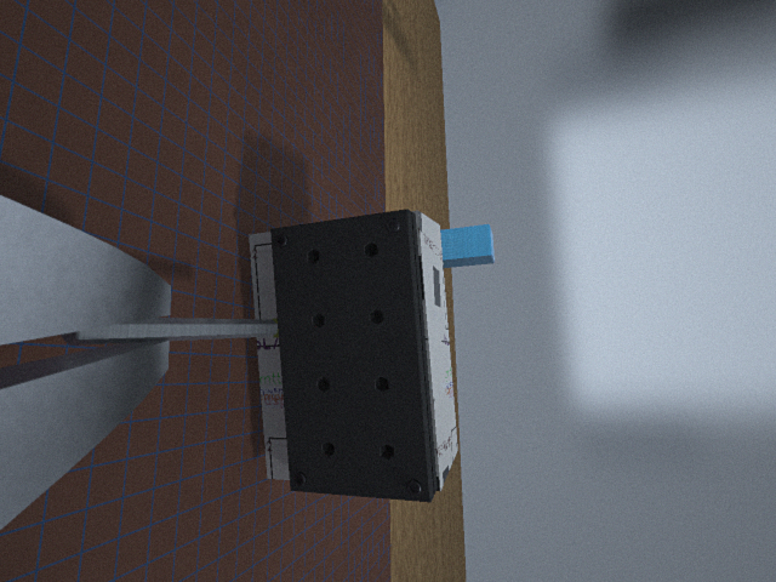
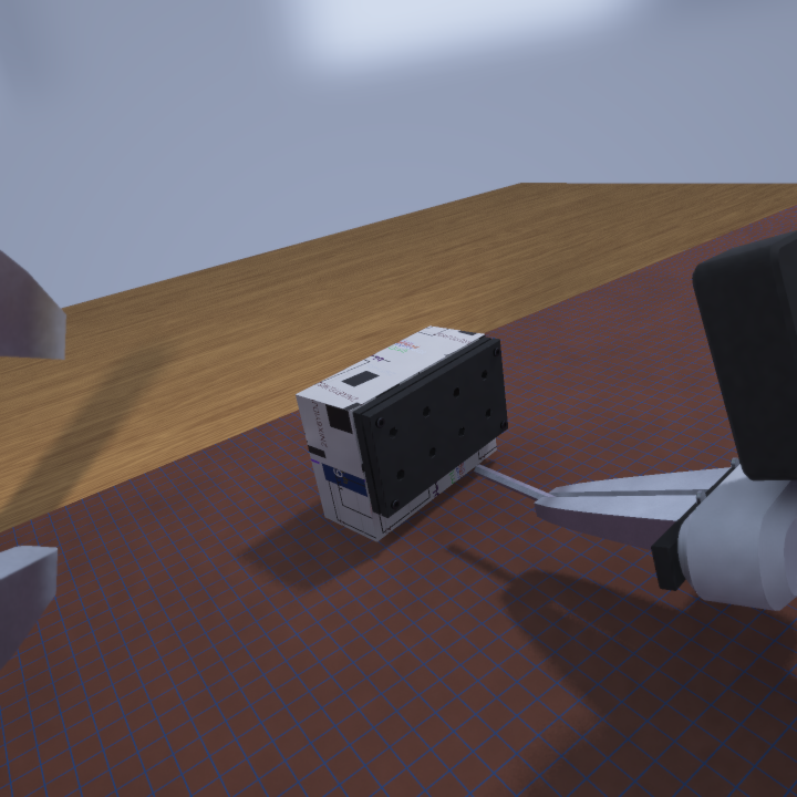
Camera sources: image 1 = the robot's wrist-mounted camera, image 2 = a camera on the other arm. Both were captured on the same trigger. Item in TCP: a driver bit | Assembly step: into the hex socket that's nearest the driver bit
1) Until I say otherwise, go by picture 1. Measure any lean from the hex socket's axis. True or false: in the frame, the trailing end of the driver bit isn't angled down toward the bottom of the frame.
True
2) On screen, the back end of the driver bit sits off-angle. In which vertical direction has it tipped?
Up
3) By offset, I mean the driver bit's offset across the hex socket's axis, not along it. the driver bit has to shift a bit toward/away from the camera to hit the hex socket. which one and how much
toward, 1.3 mm
